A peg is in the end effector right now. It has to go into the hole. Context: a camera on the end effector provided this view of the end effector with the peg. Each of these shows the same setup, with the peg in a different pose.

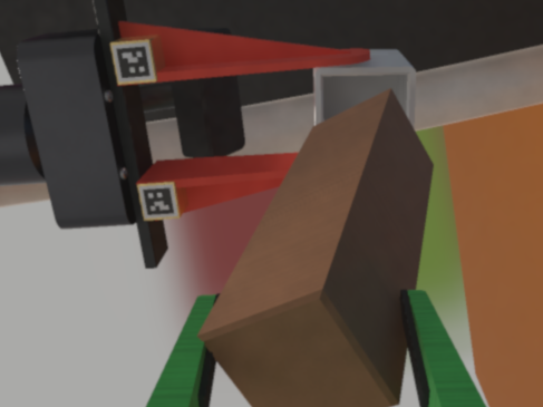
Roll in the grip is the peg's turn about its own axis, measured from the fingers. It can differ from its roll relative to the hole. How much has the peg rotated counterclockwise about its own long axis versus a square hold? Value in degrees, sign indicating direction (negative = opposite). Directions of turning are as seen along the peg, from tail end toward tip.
30
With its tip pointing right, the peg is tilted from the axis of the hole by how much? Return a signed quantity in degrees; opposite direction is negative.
15
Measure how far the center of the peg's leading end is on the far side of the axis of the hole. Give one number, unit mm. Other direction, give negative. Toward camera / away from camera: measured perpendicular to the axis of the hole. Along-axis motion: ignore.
2.6
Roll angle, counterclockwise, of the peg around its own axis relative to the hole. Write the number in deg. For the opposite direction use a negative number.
29
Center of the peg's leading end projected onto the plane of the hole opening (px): (366, 123)

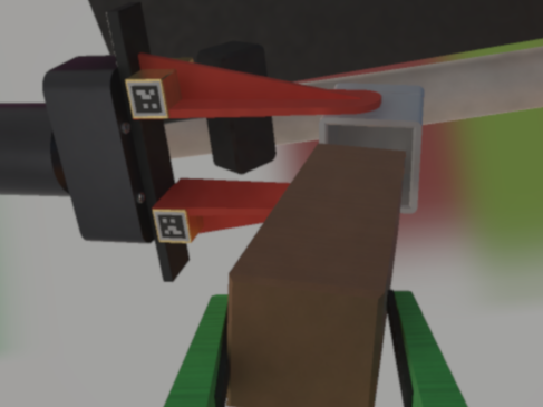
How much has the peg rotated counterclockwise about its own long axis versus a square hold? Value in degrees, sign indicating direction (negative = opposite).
-4
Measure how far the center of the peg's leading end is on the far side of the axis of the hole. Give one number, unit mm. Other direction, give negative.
0.7
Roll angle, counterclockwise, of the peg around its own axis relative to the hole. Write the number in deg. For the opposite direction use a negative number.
-2
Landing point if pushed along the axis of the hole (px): (363, 167)

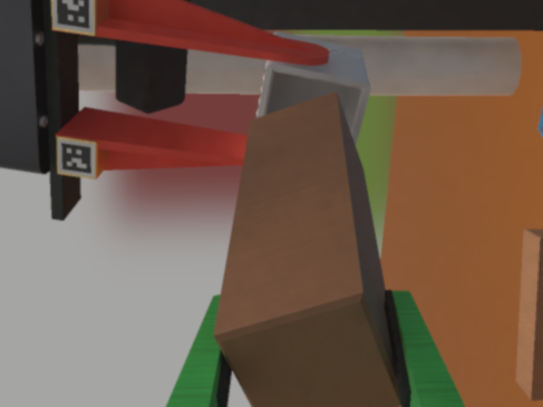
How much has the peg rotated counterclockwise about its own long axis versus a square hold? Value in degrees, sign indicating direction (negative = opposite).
18
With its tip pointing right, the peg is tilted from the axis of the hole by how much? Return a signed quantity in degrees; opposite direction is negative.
0
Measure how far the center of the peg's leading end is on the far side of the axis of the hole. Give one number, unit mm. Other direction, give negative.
2.2
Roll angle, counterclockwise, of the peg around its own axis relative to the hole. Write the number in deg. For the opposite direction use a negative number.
31
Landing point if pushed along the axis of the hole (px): (308, 127)

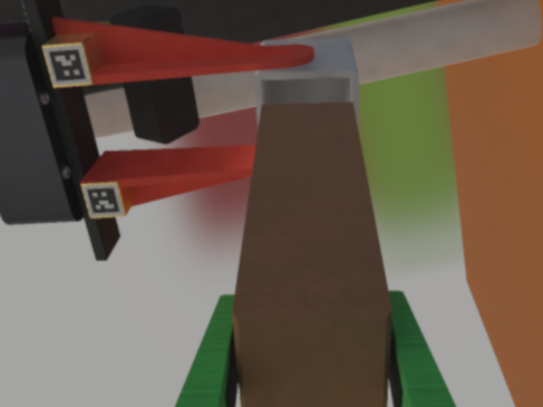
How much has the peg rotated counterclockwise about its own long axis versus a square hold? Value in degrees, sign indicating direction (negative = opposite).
0
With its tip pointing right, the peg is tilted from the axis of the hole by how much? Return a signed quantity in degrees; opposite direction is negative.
0
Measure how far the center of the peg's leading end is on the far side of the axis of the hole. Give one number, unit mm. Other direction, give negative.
0.0
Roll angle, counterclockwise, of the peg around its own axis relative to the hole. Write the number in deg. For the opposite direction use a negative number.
0
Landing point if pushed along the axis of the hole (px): (307, 120)

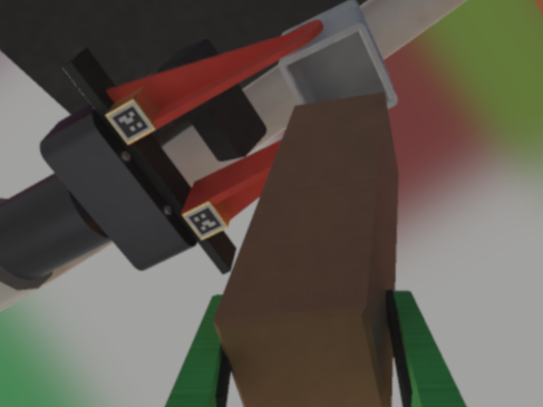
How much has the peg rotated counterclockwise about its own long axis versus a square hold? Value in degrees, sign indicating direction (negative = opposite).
11
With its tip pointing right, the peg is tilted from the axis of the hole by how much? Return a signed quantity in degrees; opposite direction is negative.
8
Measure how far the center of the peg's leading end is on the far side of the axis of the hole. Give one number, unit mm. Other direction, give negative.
2.9
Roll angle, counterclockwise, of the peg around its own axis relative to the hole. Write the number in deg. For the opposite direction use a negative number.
-14
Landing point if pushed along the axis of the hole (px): (340, 89)

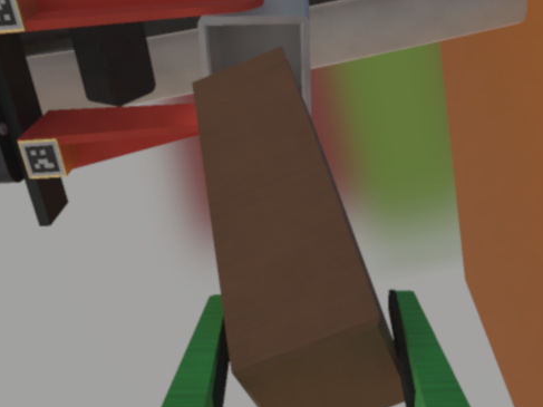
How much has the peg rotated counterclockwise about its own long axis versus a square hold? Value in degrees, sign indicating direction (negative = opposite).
18
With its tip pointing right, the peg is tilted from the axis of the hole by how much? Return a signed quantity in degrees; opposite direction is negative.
-13
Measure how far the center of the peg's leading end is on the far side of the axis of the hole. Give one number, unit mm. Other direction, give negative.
4.7
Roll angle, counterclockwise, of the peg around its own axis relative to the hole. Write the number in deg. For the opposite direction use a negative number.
19
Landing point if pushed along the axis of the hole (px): (257, 82)

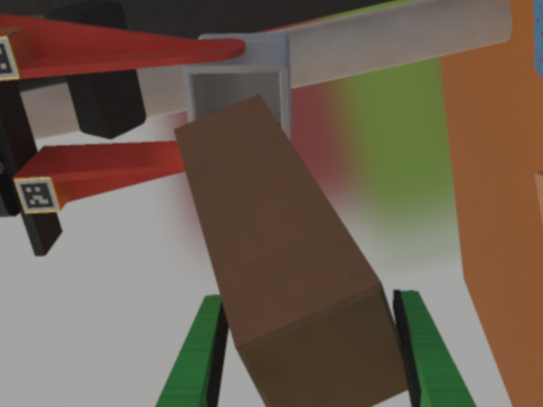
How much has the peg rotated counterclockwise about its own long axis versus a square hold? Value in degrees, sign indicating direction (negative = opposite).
17
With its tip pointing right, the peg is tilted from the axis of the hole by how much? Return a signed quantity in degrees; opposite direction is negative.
-15
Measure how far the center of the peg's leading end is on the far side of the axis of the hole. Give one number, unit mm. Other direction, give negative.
2.9
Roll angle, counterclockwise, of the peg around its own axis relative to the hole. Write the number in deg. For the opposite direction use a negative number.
17
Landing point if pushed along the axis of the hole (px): (238, 121)
